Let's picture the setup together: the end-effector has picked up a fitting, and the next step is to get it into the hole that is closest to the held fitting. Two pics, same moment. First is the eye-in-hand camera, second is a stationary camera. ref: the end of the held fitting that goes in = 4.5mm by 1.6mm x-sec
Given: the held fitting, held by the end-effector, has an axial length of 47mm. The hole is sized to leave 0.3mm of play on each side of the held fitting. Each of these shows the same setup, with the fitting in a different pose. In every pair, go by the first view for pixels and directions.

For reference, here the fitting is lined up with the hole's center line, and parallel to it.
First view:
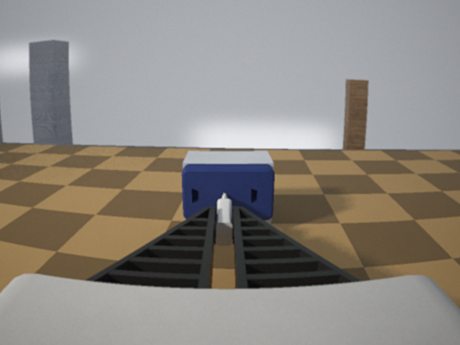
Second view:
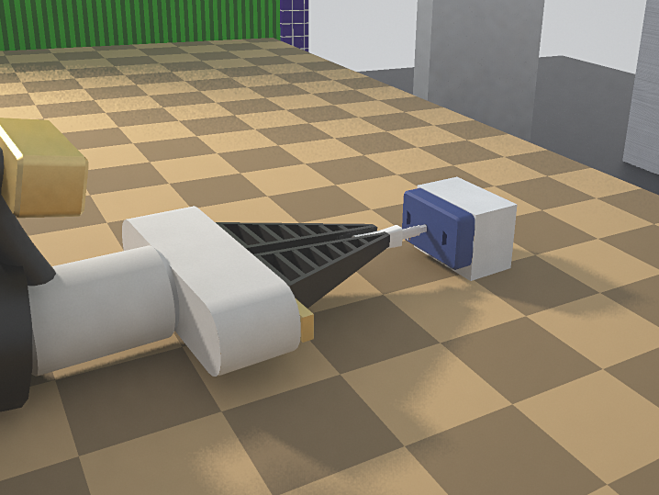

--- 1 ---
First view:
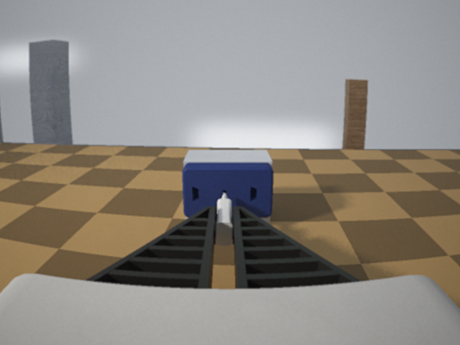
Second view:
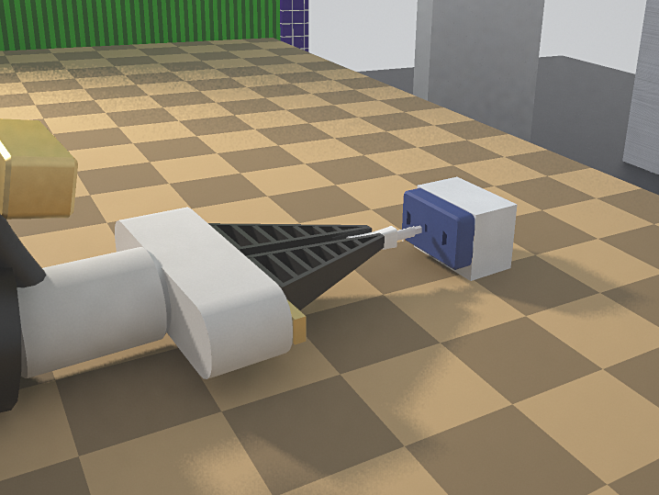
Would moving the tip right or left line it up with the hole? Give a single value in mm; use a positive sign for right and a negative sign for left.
0
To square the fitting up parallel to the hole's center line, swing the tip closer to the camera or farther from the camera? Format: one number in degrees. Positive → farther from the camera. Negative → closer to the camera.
0
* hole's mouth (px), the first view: (224, 194)
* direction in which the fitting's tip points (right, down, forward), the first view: [0.00, -0.18, 0.98]
